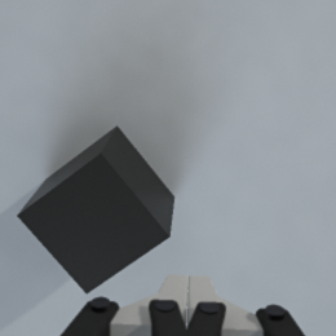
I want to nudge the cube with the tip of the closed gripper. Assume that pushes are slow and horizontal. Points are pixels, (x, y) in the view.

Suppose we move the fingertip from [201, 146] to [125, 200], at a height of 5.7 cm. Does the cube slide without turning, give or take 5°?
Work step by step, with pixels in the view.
In the view, it goes mostly left.
The center of mass is at [102, 205]. Projected to the push's height, it's at [95, 221].
The push's line passes through the center of mass.
Pushing left, through the center of mass, slides it with almost no turn.
Answer: Yes.
